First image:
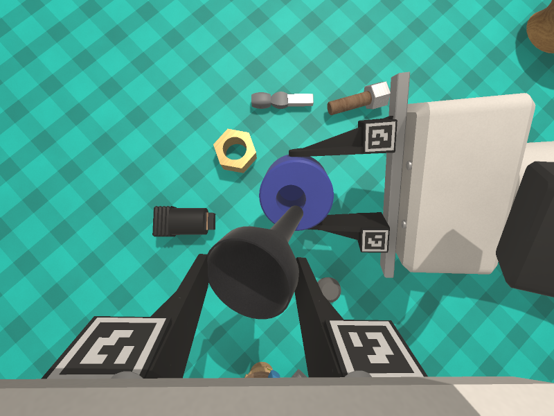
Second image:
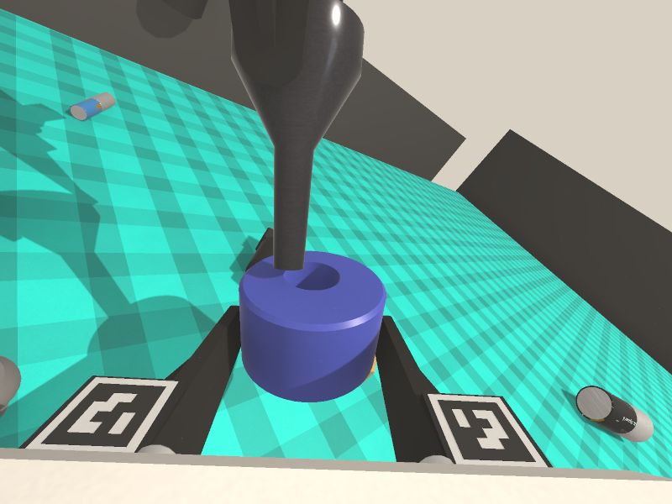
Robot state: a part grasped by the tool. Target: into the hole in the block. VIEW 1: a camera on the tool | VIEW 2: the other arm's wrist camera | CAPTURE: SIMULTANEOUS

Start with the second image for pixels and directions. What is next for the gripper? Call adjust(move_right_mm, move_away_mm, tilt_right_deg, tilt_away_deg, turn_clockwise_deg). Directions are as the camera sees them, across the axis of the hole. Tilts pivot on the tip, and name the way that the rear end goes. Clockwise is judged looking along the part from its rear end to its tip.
adjust(7.6, 2.2, 0, -17, 0)
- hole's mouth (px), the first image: (290, 199)
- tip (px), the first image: (296, 212)
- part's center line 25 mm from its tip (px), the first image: (282, 231)
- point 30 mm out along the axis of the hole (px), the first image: (289, 218)
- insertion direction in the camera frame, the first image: [0.07, -0.34, 0.94]
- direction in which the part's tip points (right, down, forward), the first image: [0.35, -0.36, 0.87]
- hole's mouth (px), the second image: (312, 275)
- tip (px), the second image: (288, 267)
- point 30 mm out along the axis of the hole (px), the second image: (319, 182)
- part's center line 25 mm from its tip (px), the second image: (292, 185)
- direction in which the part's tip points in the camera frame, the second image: [-0.07, 0.99, 0.14]
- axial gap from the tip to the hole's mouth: 3.6 mm
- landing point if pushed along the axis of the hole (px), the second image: (288, 277)
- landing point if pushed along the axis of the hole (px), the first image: (296, 210)
